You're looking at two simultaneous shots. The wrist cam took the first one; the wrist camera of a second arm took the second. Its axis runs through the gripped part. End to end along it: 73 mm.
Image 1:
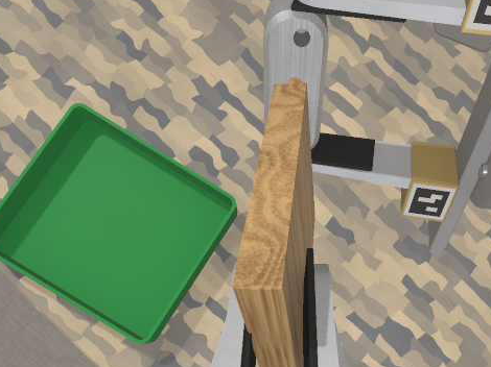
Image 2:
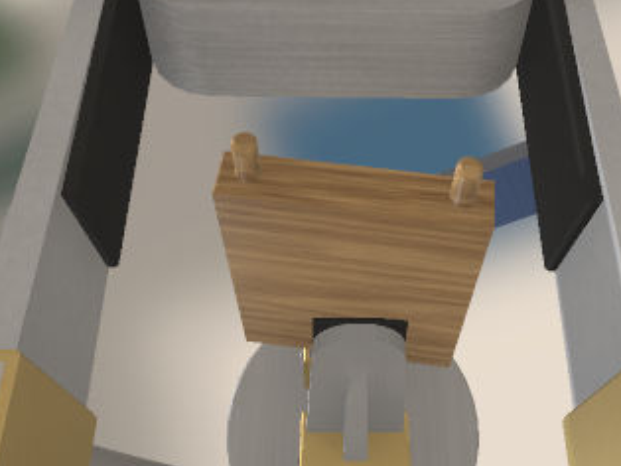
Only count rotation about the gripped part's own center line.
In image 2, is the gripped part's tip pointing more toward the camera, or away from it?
toward
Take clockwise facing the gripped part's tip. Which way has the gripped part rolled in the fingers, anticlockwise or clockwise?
clockwise
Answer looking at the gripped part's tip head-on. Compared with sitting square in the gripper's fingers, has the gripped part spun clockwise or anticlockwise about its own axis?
clockwise
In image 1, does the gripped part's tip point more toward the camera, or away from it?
away
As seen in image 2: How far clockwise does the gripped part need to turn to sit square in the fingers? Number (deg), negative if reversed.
-7
